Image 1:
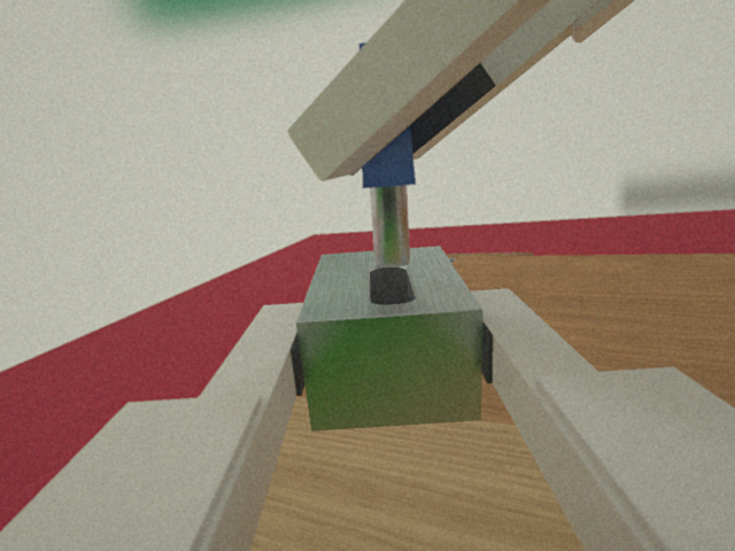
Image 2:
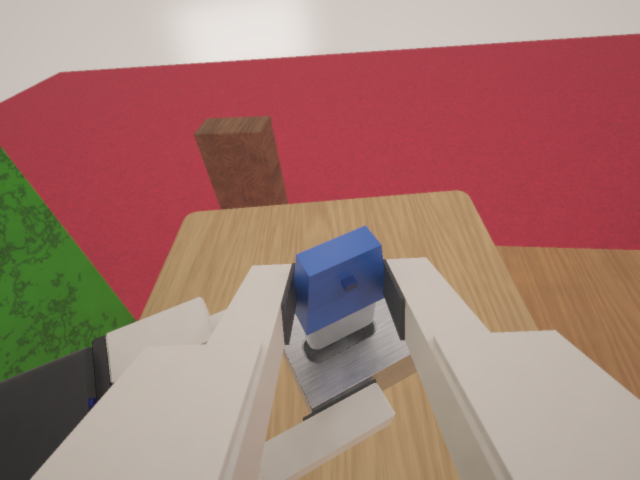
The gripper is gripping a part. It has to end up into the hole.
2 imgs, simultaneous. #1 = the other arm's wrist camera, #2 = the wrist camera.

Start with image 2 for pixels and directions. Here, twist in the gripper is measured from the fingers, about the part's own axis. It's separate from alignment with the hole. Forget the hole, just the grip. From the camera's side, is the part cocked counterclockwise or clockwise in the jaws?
counterclockwise
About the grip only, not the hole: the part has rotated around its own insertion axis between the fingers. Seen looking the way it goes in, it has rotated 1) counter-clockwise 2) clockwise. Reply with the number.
1
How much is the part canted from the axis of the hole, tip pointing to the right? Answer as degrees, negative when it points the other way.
-0.3
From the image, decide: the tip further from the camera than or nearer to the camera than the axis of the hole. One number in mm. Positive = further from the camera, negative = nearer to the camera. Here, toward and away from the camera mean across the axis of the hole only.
-0.4
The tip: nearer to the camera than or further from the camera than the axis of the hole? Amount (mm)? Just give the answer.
0.4 mm nearer
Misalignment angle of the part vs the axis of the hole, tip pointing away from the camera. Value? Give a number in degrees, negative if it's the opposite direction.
-0.2
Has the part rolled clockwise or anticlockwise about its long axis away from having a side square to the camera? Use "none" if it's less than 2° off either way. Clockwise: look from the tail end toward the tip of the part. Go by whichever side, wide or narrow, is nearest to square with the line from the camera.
Anticlockwise
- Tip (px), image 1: [390, 252]
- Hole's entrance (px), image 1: [390, 282]
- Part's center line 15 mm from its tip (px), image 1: [387, 198]
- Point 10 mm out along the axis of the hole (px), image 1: [387, 247]
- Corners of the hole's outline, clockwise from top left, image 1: [369, 266], [405, 264], [417, 301], [370, 304]
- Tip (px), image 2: [340, 327]
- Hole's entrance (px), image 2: [339, 336]
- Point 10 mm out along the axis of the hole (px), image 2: [339, 324]
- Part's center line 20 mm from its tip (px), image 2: [339, 301]
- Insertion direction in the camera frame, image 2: [0.06, 0.64, 0.76]
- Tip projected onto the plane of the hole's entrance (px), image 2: [340, 337]
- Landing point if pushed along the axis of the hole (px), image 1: [392, 281]
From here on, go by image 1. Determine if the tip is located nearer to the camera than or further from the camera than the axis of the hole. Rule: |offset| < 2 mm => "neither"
neither
